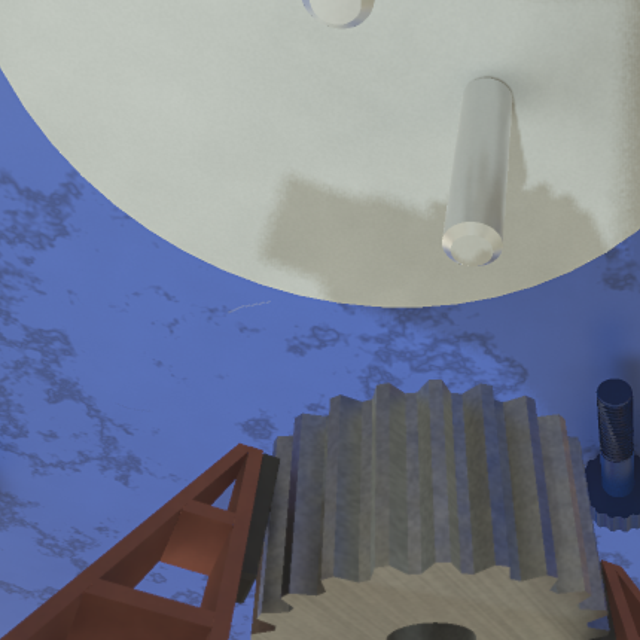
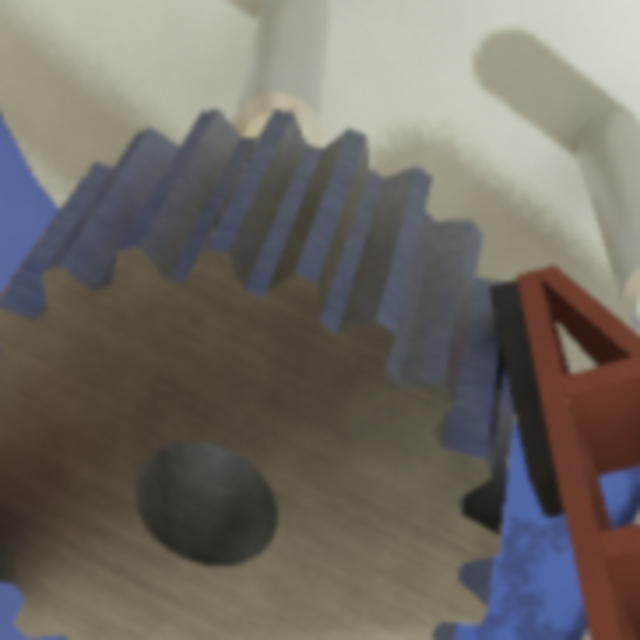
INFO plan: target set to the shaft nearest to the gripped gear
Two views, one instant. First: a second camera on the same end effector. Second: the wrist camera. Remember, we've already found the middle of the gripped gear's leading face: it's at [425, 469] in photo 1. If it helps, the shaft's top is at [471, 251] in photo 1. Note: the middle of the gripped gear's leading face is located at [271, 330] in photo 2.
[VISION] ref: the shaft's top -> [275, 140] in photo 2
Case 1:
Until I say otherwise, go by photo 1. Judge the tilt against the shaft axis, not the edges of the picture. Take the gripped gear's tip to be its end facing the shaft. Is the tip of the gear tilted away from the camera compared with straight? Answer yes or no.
no
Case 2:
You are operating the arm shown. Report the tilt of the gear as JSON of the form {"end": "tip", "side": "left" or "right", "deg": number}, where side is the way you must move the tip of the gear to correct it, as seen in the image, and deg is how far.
{"end": "tip", "side": "right", "deg": 8}
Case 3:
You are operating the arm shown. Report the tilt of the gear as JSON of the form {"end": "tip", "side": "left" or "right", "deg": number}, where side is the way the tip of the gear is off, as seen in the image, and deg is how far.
{"end": "tip", "side": "left", "deg": 8}
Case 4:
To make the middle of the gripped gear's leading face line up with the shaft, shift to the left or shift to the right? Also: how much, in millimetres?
right, 3.3 mm
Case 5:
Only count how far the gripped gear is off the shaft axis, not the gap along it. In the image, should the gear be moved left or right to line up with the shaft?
Right
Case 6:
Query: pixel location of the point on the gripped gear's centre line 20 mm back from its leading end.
[430, 614]
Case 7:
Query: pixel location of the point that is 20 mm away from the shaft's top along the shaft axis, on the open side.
[462, 337]
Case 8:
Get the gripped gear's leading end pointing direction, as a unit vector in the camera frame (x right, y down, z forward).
[-0.03, -0.73, 0.69]
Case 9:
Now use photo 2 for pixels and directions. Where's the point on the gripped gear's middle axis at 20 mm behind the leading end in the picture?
[215, 477]
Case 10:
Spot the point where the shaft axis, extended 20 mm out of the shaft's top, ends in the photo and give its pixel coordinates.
[263, 219]
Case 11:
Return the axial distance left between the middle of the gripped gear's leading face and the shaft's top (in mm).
45.0 mm
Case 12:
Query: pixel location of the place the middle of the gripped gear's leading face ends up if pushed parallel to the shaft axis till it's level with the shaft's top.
[297, 125]
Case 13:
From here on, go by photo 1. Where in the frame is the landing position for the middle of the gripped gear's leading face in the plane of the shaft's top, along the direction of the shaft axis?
[452, 248]
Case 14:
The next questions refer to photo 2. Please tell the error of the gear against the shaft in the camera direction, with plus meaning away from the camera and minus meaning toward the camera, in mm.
-2.3 mm
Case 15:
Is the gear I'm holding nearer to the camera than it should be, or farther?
It's nearer than it should be.
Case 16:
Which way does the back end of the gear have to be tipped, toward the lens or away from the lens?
Toward the lens
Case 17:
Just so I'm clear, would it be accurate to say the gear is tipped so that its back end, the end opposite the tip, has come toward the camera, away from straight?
No
